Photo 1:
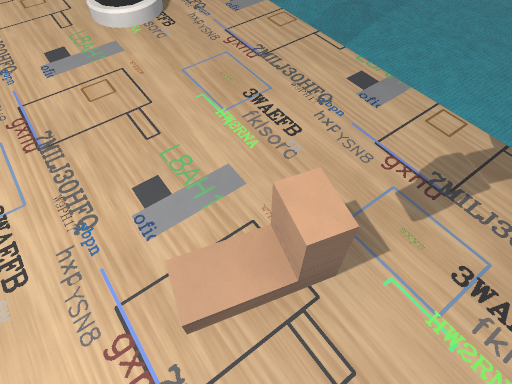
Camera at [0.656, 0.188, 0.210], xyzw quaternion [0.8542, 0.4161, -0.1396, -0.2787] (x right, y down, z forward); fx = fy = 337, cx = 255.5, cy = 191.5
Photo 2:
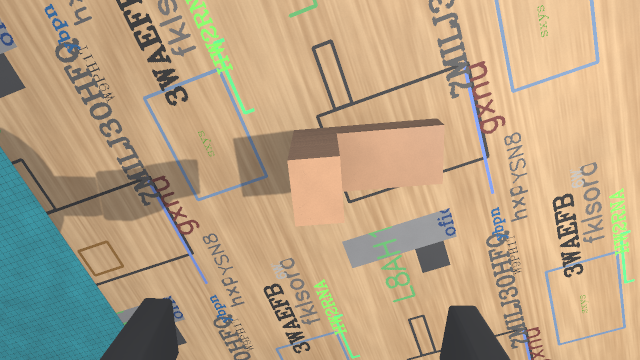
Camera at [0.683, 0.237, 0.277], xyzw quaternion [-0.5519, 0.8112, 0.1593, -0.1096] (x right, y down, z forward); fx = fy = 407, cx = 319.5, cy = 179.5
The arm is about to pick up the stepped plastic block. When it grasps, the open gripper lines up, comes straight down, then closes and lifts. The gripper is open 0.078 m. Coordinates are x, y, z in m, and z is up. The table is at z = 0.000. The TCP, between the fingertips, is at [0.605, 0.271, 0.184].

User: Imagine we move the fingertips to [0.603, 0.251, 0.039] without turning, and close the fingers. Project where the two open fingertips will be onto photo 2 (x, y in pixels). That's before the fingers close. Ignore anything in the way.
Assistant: [283, 150] and [409, 154]

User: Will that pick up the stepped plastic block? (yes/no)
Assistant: yes

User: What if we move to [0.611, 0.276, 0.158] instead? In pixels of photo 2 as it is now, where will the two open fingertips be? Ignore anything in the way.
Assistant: [177, 265] and [402, 270]

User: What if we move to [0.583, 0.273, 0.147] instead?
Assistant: [228, 301] and [426, 306]

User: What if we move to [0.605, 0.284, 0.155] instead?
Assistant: [169, 281] and [385, 286]

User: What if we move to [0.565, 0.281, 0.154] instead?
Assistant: [228, 353] and [424, 357]

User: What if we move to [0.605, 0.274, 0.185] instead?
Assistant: [166, 332] and [435, 338]

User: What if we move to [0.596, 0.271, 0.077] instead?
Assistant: [247, 197] and [392, 201]
